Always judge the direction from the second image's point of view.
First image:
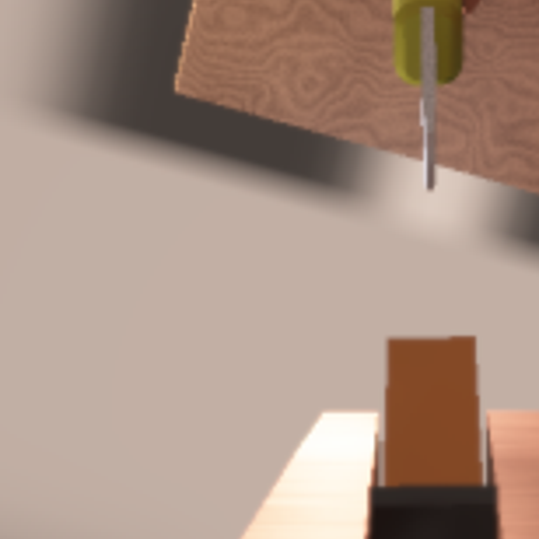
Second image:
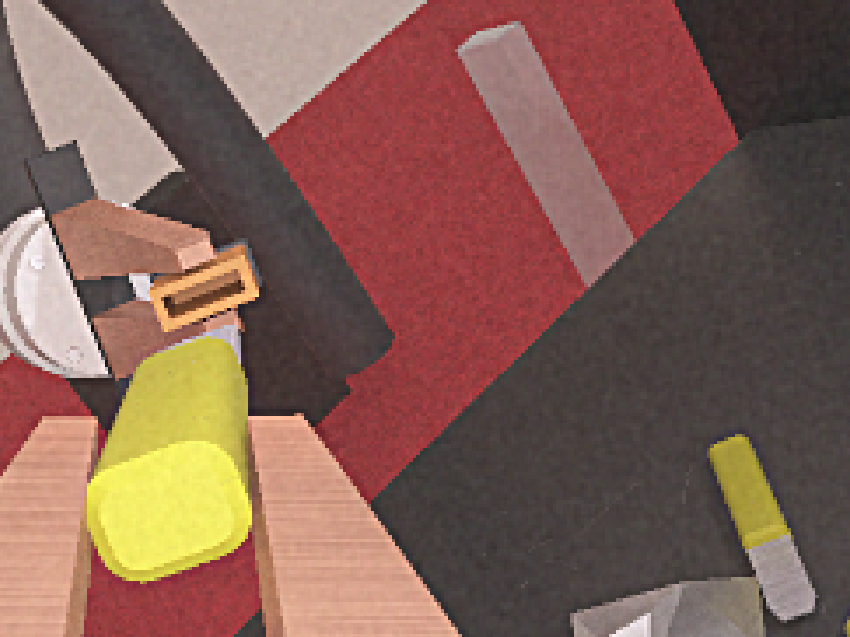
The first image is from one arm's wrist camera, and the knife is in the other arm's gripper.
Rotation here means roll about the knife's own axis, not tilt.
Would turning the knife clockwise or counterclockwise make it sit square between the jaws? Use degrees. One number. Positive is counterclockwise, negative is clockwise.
-21
